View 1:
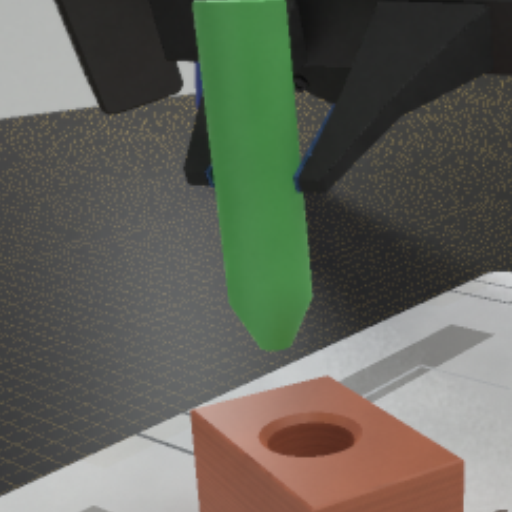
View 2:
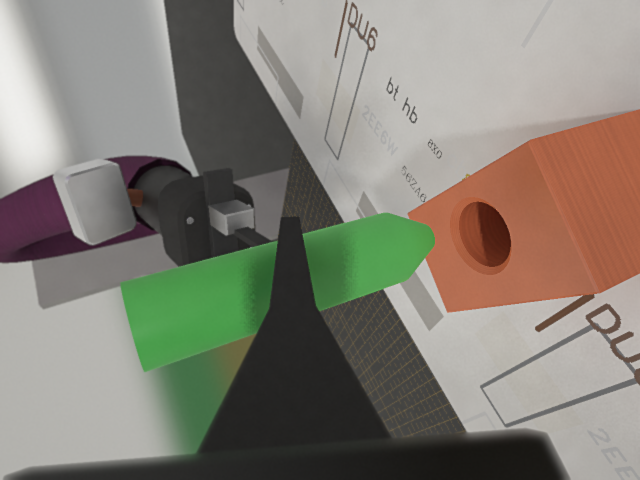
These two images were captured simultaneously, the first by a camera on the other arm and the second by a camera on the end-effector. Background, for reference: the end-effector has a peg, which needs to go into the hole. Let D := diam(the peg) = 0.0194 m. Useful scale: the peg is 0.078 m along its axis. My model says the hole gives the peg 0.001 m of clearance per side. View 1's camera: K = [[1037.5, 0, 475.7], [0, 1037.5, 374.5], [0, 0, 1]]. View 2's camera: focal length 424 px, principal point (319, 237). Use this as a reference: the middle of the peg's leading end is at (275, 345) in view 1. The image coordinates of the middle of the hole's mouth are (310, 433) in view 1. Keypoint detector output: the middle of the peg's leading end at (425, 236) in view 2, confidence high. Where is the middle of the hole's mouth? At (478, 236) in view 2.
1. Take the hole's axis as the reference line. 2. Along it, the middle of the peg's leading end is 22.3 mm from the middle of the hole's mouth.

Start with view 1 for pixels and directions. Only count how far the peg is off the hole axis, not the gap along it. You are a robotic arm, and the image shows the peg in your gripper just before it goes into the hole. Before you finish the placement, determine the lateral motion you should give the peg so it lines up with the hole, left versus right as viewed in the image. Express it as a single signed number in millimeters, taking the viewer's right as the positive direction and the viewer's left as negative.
+7.3 mm

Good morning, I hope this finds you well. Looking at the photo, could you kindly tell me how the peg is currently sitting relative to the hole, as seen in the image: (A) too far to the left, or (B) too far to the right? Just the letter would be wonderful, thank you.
A

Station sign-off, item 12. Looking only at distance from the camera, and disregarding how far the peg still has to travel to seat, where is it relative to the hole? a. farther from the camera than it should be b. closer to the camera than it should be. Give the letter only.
a

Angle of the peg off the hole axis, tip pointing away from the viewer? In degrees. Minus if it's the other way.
-1

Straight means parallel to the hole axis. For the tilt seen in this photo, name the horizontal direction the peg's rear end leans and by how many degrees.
Left, 3°
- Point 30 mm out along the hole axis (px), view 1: (305, 318)
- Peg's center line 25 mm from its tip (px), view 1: (265, 243)
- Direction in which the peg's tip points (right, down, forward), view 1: [0.03, 0.93, 0.37]
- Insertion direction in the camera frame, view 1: [-0.02, 0.92, 0.38]
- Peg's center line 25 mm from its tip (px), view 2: (349, 260)
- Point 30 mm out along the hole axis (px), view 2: (399, 265)
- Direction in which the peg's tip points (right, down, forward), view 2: [0.89, -0.24, 0.39]
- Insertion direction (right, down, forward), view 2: [0.89, -0.28, 0.36]
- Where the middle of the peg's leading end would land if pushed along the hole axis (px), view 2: (485, 216)
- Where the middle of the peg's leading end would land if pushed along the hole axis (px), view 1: (280, 429)
